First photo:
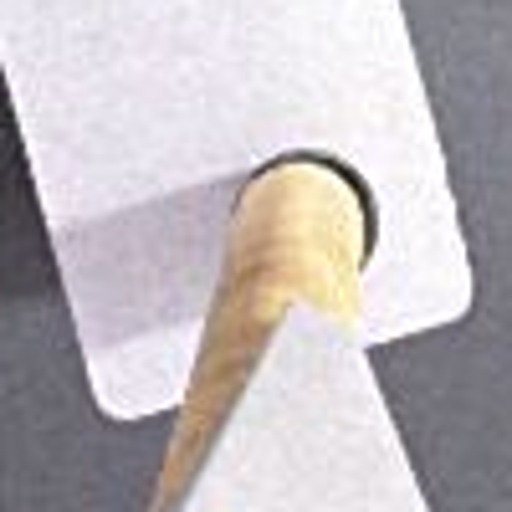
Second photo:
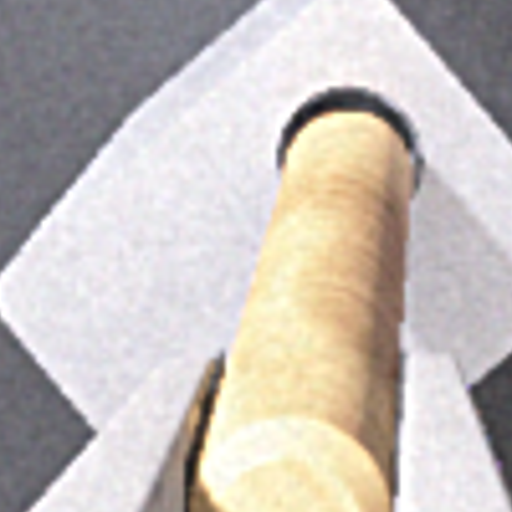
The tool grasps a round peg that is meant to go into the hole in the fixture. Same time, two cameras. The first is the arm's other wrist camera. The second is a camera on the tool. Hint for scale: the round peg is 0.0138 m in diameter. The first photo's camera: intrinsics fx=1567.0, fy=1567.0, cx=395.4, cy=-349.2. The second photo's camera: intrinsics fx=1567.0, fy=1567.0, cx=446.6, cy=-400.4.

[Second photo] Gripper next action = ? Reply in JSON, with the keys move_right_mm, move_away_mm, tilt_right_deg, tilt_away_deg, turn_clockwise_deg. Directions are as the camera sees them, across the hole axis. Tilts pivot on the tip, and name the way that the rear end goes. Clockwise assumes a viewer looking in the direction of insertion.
{"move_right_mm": -0.3, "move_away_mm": -0.8, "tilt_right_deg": -3, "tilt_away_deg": 1, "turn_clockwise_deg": 0}
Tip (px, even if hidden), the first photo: (299, 220)
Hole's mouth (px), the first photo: (306, 222)
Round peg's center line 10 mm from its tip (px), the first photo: (293, 255)
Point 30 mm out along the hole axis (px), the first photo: (299, 326)
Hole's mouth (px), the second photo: (350, 159)
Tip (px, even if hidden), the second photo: (349, 168)
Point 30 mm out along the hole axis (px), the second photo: (310, 273)
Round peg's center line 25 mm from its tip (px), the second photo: (333, 265)
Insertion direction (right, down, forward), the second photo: [0.06, 0.01, 1.00]
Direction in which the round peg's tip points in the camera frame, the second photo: [0.00, 0.00, 1.00]
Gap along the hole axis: 0.5 mm
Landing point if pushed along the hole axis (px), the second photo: (350, 167)
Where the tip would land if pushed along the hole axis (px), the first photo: (299, 219)
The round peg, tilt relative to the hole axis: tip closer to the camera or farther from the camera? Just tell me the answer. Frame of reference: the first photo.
Closer
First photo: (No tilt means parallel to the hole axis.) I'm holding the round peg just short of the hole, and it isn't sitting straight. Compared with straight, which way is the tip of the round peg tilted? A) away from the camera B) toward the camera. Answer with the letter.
B
